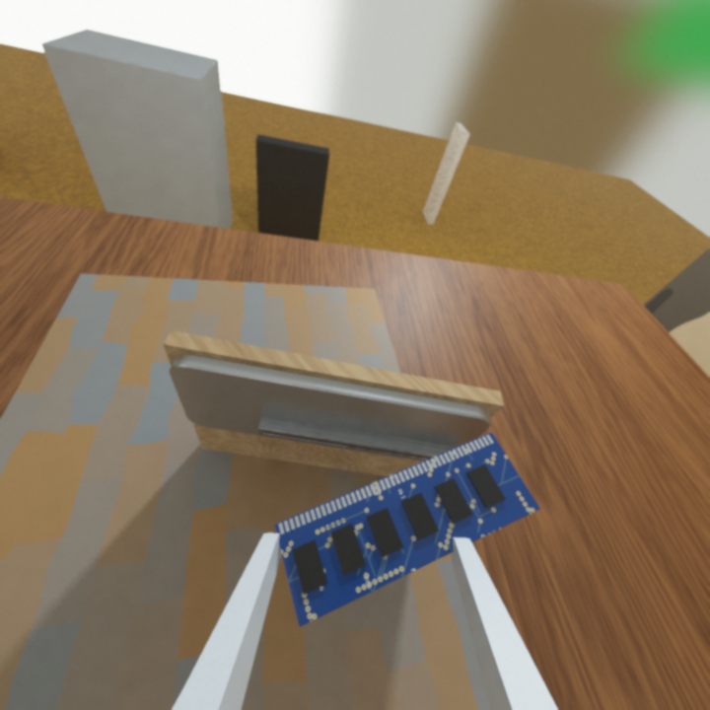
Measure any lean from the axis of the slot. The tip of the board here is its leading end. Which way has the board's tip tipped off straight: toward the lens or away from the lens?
Toward the lens, by 10°.
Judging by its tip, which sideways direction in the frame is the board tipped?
Left
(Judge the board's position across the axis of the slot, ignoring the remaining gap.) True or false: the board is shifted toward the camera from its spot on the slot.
True
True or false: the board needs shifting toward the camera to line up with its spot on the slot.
False
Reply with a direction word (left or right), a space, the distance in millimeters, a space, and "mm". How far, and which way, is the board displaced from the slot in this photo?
right 13.0 mm
